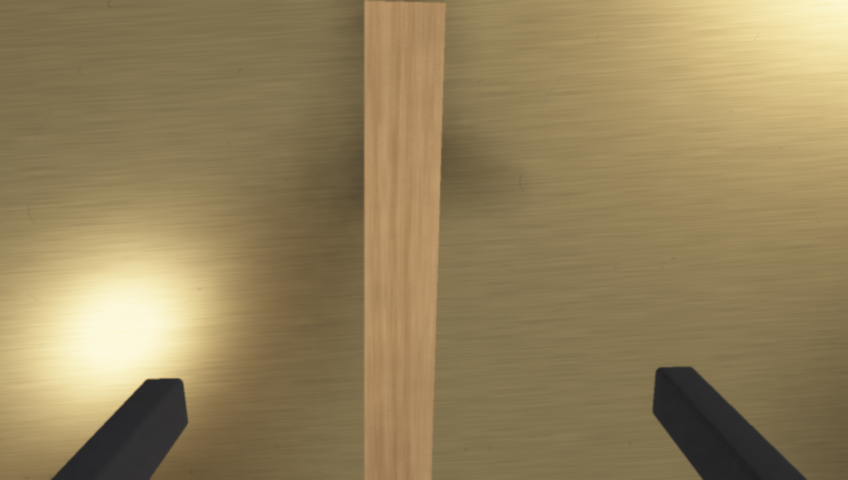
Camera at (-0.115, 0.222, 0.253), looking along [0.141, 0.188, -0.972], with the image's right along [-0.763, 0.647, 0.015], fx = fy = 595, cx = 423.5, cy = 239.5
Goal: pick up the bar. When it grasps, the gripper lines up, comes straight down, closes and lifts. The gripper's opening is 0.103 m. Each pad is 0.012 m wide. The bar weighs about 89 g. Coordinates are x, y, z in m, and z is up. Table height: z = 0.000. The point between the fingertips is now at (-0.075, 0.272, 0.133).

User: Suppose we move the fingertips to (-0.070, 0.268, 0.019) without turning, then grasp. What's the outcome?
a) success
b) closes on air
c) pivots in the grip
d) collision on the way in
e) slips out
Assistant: a
